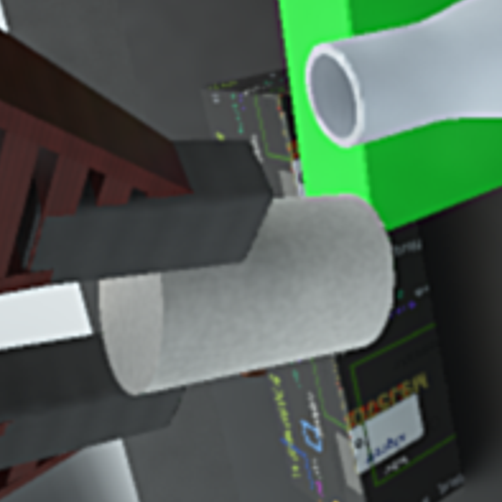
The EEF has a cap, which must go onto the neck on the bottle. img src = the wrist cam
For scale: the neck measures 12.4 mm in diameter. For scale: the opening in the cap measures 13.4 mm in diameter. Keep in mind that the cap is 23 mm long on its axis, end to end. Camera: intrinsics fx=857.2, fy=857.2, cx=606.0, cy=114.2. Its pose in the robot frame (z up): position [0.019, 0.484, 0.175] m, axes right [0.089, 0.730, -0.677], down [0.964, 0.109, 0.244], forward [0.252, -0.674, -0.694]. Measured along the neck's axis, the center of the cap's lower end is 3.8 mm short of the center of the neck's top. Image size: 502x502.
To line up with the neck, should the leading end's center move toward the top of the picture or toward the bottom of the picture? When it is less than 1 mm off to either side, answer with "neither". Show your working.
Leading end at (353, 269), neck at (332, 96)
Gap along the axis ≈ 3.8 mm
Pushed straight on, it lands at (382, 257)
Its miss has a component of 168.0 px toward the bottom of the picture
Scale that way ≈ 8.59 px/mm
Offset = 168.0 / 8.59 = 19.6 mm
Final answer: up
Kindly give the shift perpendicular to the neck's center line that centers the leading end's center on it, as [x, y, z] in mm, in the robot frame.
[-18.9, -5.0, 0.0]
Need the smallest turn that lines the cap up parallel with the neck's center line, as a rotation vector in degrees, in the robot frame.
[-1, 14, 0]
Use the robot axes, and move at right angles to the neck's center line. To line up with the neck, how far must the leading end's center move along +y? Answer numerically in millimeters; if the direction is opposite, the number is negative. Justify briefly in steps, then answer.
Move toward the bottom of the picture ≈ -19.6 mm, along [0.95, 0.32, 0.00]
Move to the far side ≈ -1.3 mm, along [0.32, -0.95, 0.00]
y: -19.6 × 0.32 + -1.3 × -0.95 = -5.0 mm
Final answer: -5.0
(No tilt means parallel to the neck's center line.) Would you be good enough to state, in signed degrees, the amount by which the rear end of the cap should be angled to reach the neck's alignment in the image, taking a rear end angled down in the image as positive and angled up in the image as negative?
+14°
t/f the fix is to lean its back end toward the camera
false
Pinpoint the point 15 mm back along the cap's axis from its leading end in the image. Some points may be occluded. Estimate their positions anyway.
(220, 288)
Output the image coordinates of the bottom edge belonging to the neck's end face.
(350, 147)
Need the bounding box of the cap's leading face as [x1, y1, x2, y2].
[316, 193, 395, 345]
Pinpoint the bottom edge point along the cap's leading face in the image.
(362, 346)
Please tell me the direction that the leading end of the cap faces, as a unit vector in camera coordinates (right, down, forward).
[0.69, 0.00, 0.73]
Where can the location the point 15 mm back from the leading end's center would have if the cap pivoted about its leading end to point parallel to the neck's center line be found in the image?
(223, 323)
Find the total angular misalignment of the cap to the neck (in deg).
14
